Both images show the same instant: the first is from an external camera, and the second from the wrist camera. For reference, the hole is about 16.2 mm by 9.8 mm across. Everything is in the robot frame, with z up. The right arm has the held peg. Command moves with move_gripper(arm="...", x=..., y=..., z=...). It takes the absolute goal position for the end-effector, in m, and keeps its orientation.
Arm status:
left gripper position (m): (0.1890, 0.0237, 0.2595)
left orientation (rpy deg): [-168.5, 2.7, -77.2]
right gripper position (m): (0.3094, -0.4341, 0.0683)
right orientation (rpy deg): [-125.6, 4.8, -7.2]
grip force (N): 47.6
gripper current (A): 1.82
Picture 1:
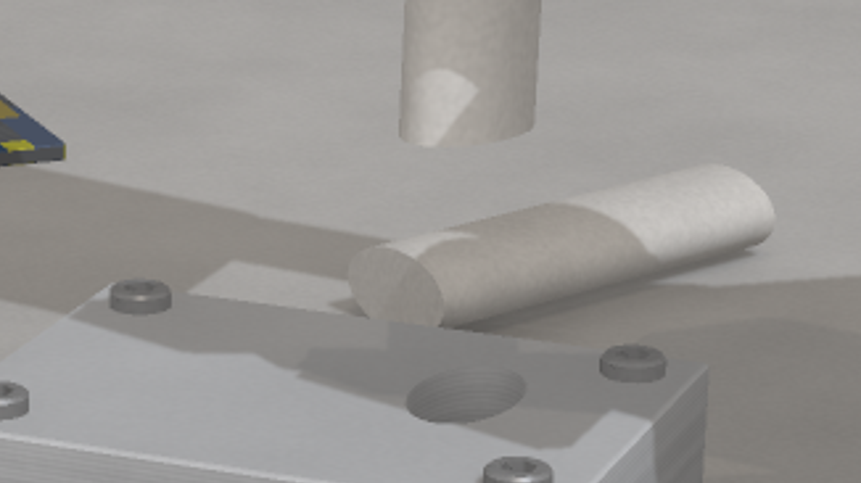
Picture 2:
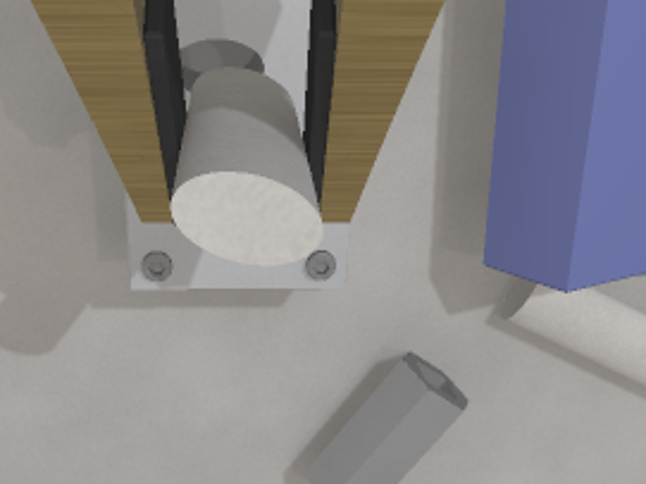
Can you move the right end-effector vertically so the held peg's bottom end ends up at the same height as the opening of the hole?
move_gripper(arm="right", x=0.3094, y=-0.4341, z=0.0434)
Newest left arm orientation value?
[-168.5, 2.7, -77.2]
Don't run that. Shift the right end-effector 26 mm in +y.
move_gripper(arm="right", x=0.3094, y=-0.4081, z=0.0683)
